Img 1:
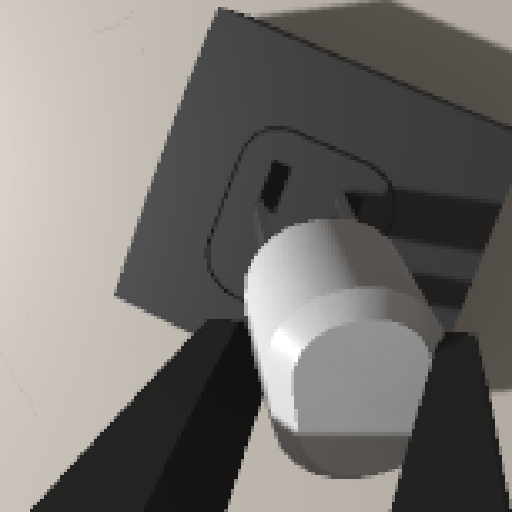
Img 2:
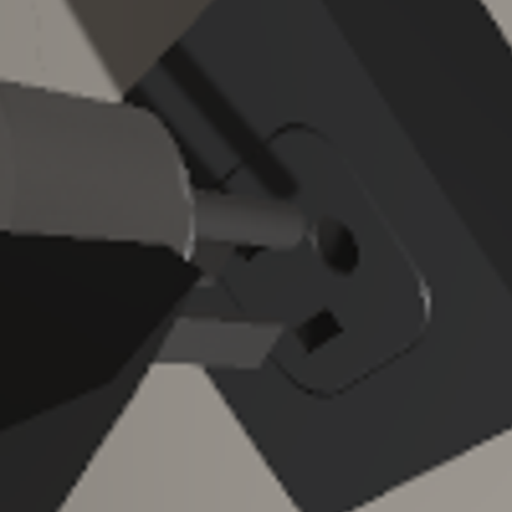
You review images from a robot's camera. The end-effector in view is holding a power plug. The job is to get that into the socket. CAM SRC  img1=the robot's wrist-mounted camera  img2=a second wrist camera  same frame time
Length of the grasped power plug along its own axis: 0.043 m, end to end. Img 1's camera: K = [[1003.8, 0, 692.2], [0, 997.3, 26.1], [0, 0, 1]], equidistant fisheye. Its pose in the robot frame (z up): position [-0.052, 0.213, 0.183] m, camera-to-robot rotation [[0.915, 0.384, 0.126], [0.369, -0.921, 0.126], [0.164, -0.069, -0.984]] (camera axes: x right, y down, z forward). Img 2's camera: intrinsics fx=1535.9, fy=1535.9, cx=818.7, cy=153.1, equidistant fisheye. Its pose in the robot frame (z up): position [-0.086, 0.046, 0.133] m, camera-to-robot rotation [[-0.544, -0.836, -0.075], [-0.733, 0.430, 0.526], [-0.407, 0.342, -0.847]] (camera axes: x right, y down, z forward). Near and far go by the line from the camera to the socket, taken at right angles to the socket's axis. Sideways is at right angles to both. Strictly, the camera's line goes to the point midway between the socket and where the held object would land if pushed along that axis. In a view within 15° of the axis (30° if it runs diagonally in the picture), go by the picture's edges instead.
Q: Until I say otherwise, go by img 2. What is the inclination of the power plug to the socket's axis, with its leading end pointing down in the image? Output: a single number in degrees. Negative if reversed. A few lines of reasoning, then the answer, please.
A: Leading end at [267, 267]
10 mm back along its center line: [195, 259]
If it were straight, that would be at [204, 305]
The difference has a component of 44.4 px up in the image
At about 9.66 px/mm, that's 44.4 / 9.66 = 4.6 mm
Its tail end leans asin(4.6 / 10) = 27° that way, so its leading end points down in the image
Final answer: +27

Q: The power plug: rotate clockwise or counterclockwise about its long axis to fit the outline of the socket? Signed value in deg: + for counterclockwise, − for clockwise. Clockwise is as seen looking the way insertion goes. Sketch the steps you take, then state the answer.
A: Across its leading end, its midline runs from [233, 322] to [304, 210]
Matched to the socket, that would run from [224, 297] to [314, 236]
So it's rolled about 24° counterclockwise
Final answer: -24

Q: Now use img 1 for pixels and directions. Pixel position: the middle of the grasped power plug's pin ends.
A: [301, 244]

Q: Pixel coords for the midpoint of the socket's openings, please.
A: [299, 230]

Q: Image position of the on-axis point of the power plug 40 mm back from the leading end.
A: [358, 386]

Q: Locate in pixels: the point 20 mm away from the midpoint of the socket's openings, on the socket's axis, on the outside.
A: [268, 249]

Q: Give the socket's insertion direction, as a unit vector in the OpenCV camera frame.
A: [-0.16, 0.07, 0.98]

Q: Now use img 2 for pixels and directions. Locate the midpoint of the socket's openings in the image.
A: [306, 266]

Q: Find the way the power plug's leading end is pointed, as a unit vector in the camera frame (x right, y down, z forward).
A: [0.49, 0.14, 0.86]

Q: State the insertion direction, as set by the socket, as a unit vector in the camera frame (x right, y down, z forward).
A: [0.41, -0.34, 0.85]

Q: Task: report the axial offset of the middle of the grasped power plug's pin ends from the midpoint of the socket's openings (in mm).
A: 5.4 mm

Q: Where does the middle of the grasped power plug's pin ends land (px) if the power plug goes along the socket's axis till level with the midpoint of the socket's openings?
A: [300, 248]

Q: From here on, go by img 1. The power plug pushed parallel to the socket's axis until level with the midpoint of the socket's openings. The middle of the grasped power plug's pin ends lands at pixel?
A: [308, 239]
